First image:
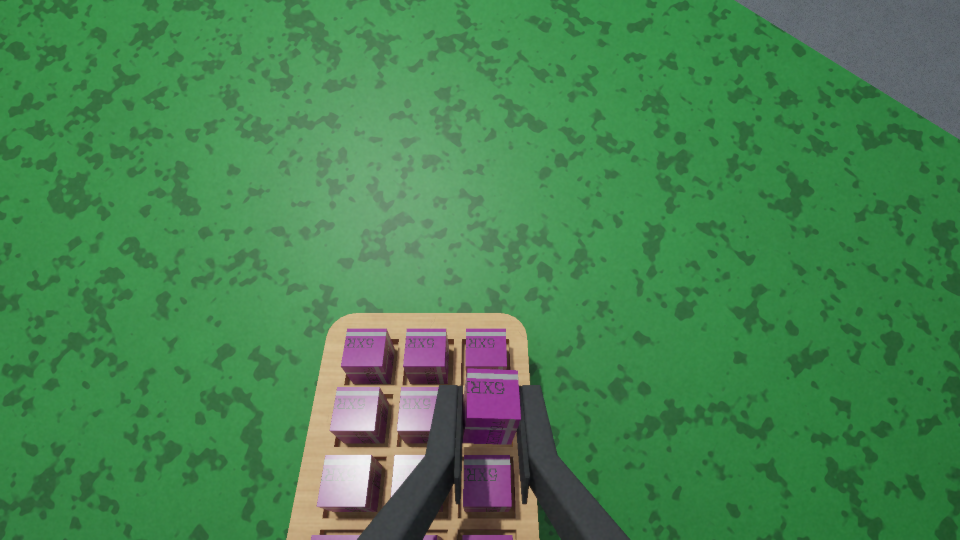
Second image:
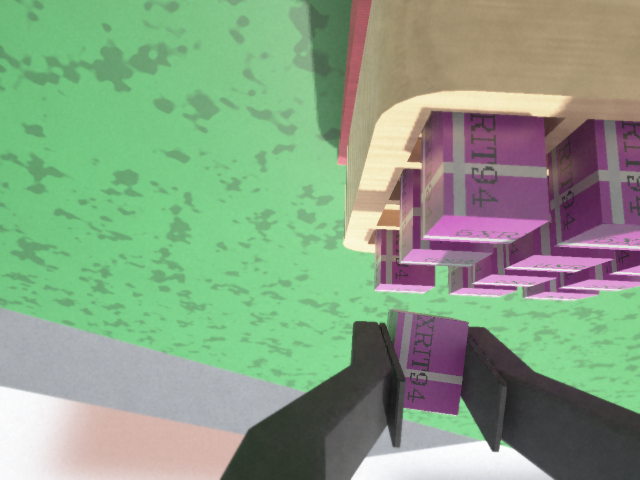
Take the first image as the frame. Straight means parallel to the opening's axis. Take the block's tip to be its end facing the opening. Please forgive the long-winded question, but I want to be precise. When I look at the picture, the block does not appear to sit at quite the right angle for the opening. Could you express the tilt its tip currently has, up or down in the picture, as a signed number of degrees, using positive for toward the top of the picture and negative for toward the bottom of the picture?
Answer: -8°

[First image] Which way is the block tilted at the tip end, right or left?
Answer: Left

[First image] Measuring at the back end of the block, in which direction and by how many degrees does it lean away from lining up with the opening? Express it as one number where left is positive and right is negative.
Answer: -5°

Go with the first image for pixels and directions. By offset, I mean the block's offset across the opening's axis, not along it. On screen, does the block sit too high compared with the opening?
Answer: No

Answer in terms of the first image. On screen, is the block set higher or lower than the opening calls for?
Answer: lower
